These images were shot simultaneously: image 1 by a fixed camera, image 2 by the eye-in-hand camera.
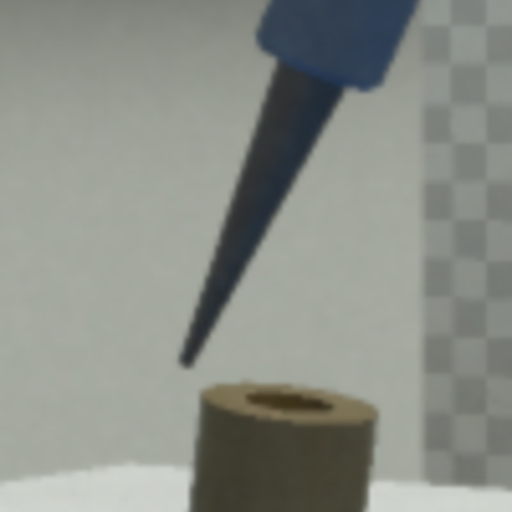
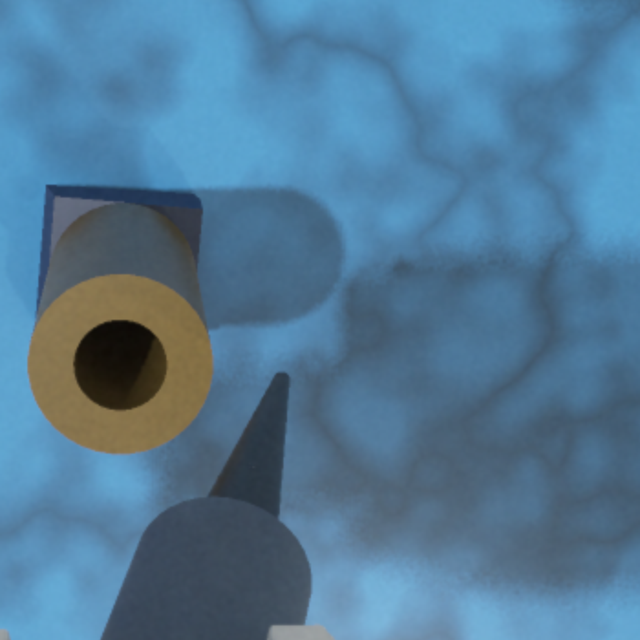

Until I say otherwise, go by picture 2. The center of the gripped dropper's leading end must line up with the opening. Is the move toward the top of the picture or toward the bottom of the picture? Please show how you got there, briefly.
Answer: Tip at (281, 379), opening at (120, 365)
Gap along the axis ≈ 0.4 mm
Pushed straight in, it lands at (281, 378)
Its miss has a component of 13.4 px toward the bottom of the picture
Scale that way ≈ 10.0 px/mm
Offset = 13.4 / 10.0 = 1.3 mm
So: Up
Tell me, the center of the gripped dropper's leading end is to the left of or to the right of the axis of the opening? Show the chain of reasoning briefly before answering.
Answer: Tip at (281, 379), opening at (120, 365)
Gap along the axis ≈ 0.4 mm
Pushed straight in, it lands at (281, 378)
Its miss has a component of 161.2 px to the right
Scale that way ≈ 10.3 px/mm
Offset = 161.2 / 10.3 = 15.7 mm
So: Right
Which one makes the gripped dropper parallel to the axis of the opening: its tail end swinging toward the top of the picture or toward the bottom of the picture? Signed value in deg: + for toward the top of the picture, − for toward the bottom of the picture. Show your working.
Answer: Tip at (281, 379)
30 mm back along its center line: (233, 540)
If it were straight, that would be at (314, 476)
The difference has a component of 69.1 px toward the bottom of the picture
At about 11.92 px/mm, that's 69.1 / 11.92 = 5.8 mm
Its tail end leans asin(5.8 / 30) = 11° that way, so its tip points toward the top of the picture
So: 11
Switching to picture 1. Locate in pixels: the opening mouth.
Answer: (289, 402)
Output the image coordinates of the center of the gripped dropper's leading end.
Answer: (184, 365)
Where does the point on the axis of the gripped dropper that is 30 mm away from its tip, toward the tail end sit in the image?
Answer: (297, 106)
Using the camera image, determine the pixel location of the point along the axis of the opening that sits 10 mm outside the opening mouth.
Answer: (300, 307)
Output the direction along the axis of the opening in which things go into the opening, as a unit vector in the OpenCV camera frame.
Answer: [-0.06, 0.98, 0.20]
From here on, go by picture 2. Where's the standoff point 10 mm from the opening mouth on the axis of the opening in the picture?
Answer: (119, 392)
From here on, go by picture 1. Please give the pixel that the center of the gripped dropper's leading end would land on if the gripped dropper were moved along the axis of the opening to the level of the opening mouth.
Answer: (184, 369)
